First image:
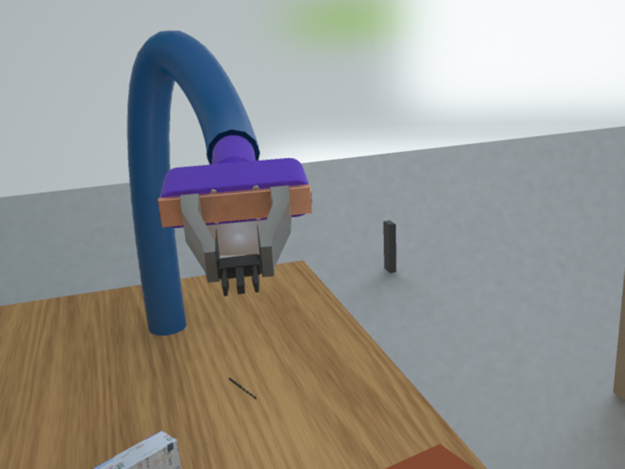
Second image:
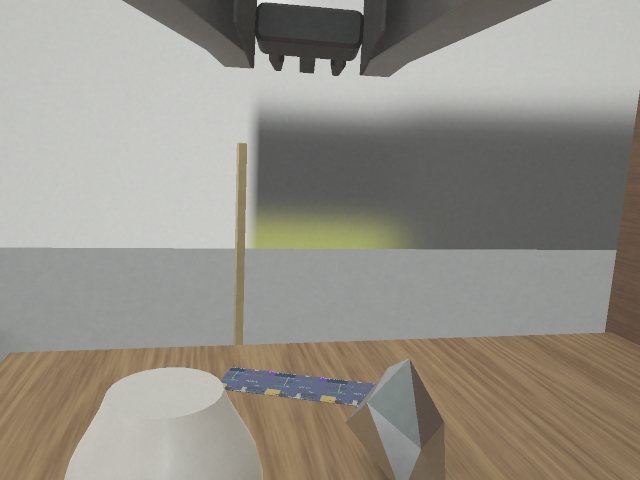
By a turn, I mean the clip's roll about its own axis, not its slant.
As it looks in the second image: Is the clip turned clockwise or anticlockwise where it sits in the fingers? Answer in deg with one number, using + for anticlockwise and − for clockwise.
-1

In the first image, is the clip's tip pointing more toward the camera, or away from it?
Toward

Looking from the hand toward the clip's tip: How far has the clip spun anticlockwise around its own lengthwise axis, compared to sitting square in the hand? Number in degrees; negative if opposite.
-1
